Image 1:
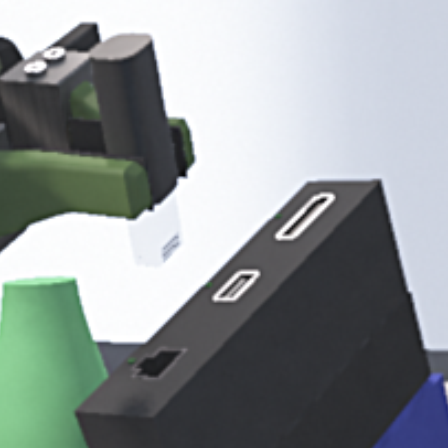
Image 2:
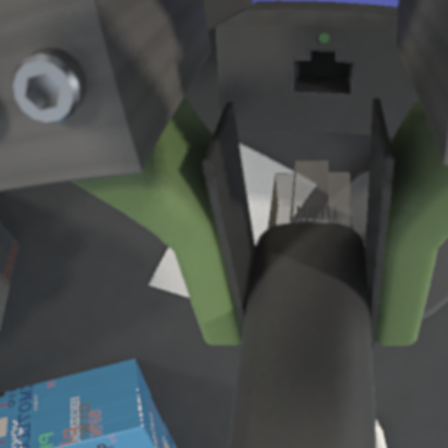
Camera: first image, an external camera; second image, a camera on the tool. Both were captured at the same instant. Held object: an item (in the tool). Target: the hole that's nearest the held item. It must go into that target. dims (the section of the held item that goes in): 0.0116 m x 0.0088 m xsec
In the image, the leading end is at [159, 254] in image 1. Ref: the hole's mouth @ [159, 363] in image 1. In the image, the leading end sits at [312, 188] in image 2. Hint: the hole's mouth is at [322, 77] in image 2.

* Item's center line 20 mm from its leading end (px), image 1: [144, 173]
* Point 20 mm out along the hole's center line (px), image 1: [134, 290]
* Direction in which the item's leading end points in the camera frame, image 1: [0.15, 0.78, 0.61]
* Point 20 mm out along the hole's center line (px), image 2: [319, 104]
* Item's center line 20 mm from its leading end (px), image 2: [309, 279]
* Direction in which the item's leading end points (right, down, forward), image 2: [0.04, -0.77, 0.64]
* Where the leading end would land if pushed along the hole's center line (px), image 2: [319, 126]
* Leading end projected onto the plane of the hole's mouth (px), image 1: [196, 366]

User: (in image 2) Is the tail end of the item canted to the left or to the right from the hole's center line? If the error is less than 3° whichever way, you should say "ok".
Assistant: ok

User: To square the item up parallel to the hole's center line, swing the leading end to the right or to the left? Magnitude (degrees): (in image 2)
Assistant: 2° right

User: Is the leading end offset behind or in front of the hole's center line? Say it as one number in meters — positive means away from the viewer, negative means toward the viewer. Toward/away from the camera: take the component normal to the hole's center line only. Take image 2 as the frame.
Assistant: 0.011

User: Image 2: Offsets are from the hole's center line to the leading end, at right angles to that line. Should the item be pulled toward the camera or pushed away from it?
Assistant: pulled

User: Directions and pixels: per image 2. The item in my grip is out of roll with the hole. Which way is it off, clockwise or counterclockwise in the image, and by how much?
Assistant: Counterclockwise, by 3°.

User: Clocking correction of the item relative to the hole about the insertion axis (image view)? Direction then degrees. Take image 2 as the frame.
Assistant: CW 3 deg

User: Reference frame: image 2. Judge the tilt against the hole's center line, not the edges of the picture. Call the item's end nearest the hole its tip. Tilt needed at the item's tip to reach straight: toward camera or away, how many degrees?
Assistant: Away, 8°

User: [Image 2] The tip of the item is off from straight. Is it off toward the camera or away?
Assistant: toward
